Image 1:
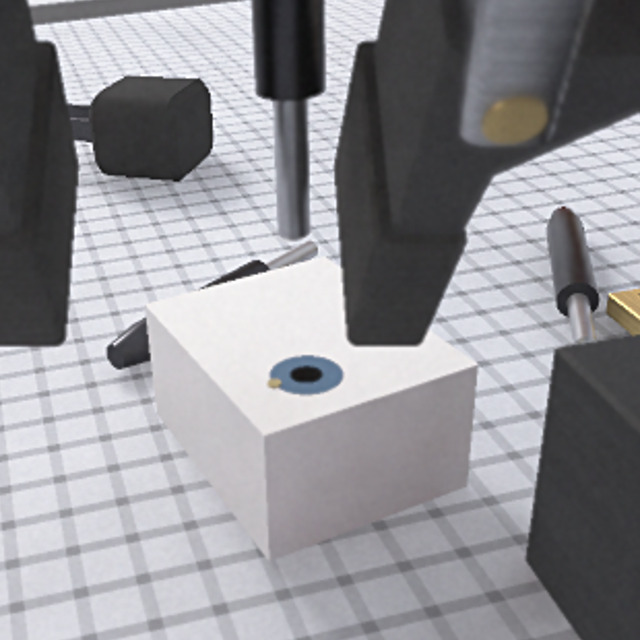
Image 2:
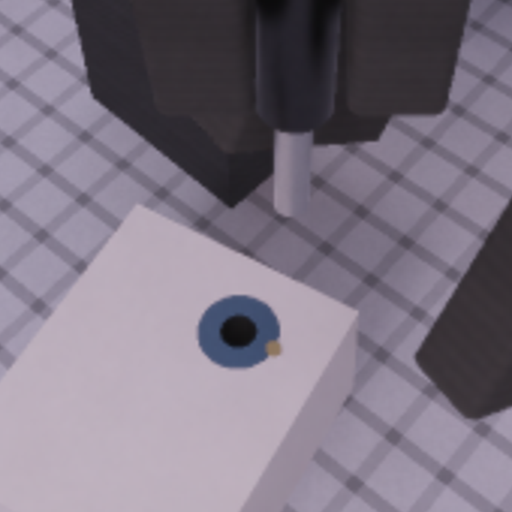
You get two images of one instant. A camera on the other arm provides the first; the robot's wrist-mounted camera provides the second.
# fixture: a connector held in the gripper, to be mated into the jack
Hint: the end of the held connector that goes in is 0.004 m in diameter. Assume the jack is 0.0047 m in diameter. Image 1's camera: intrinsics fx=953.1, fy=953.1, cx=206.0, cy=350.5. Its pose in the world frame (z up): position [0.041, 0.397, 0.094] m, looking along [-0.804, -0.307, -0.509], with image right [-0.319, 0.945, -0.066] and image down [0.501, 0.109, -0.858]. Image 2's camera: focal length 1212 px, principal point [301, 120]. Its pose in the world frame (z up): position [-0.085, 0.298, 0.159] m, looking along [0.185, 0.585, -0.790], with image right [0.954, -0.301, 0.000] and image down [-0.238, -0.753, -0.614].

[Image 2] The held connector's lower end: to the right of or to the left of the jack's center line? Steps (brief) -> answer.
Tip at [291, 205], jack at [238, 331]
Gap along the axis ≈ 24.5 mm
Pushed straight in, it lands at [292, 312]
Its miss has a component of 54.8 px right
Scale that way ≈ 7.9 px/mm
Offset = 54.8 / 7.9 = 6.9 mm
Answer: Right
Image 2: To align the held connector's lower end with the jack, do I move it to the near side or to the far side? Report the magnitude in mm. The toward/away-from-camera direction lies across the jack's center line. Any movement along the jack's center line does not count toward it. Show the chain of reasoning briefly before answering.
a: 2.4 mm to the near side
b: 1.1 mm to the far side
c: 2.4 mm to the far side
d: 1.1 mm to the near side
Image 2: tip at [291, 205], jack at [238, 331]
Image 1: tip at [294, 236], jack at [306, 374]
Let g be the gap along the axis, d the offset away from image 2's camera, and s the offset to the right in image 2
s ≈ 6.9 mm
In image 2 it looks 13.3 mm out along the axis: 0.47 g + 0.88 d - 0.04 s = 13.3
In image 1 it looks 16.8 mm out along the axis: 0.85 g - 0.25 d - 0.47 s = 16.8
Solving: g = 24.3 mm, d = 2.4 mm
Answer: a
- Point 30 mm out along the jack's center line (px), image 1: [303, 171]
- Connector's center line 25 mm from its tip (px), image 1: [288, 26]
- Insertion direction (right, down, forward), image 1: [0.07, 0.86, 0.51]
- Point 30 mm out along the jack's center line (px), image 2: [227, 197]
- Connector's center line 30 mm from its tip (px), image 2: [297, 20]
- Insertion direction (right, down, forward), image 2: [0.00, 0.61, 0.79]
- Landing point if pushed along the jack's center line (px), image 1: [297, 403]
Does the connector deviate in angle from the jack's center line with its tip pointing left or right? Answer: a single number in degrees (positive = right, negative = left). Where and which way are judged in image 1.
0
